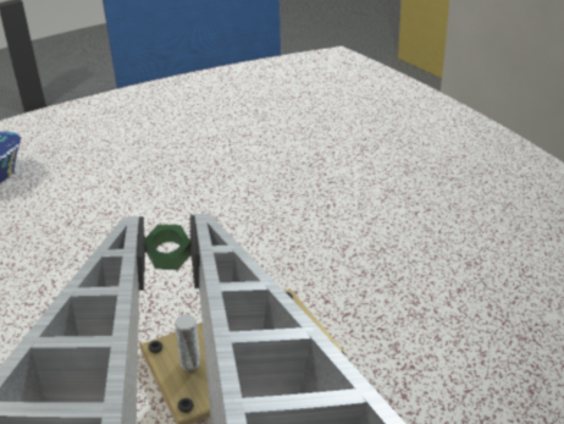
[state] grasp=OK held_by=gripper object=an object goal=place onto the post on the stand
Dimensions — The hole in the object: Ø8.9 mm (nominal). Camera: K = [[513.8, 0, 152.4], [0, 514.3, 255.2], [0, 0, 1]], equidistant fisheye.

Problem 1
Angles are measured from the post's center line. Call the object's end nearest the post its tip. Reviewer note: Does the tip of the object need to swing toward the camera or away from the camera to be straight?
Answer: The tip needs to swing 15.4° toward the camera.
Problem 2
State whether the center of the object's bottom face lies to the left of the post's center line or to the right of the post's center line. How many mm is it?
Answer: 2.7 mm left
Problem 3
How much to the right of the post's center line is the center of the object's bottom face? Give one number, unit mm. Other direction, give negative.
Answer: -2.7
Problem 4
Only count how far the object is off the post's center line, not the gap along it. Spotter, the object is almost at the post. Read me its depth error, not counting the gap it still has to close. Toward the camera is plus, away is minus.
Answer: +1.6 mm
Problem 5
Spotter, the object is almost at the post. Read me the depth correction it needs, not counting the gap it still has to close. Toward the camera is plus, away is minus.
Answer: -1.6 mm
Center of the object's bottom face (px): (168,253)
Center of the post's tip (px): (185,321)
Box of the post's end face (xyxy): [174, 313, 196, 329]
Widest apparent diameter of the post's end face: 21 px
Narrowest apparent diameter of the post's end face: 15 px
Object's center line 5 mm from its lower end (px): (167,244)
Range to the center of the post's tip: 18.6 cm
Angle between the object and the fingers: 69.1°
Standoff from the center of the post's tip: 33.2 mm
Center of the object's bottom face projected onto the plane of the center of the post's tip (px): (178,325)
